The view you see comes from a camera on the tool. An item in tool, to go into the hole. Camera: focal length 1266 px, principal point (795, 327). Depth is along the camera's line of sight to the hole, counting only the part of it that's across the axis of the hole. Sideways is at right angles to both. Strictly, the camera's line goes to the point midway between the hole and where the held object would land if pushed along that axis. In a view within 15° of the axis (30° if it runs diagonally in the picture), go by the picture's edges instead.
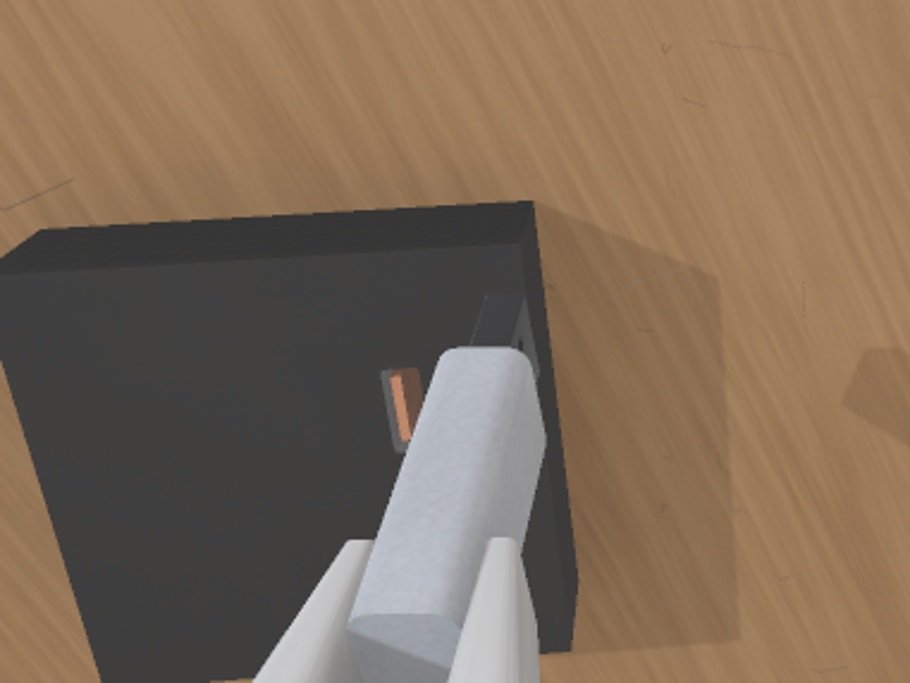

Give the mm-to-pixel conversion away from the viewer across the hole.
6.6

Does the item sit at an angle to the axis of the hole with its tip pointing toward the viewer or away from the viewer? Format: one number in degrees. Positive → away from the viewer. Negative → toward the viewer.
-16

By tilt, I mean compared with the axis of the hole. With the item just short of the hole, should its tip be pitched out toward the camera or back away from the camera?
Back away from the camera

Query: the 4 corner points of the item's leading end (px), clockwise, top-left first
(486, 292), (524, 292), (540, 371), (503, 372)

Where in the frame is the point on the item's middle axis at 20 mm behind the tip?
(480, 449)

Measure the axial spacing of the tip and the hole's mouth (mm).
15.1

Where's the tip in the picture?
(513, 333)

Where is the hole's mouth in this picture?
(406, 410)

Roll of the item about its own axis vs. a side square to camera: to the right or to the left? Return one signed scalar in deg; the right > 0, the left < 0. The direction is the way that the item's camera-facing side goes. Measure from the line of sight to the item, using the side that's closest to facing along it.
-21

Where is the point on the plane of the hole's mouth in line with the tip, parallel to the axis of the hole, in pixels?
(526, 286)

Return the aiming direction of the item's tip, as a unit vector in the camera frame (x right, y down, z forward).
[0.00, -0.62, 0.79]

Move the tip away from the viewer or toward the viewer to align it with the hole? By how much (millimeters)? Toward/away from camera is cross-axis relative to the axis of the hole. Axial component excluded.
22.6 mm away

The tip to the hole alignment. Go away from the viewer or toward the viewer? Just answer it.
away

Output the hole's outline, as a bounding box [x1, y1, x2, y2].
[379, 367, 432, 453]

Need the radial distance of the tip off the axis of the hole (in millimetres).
24.4
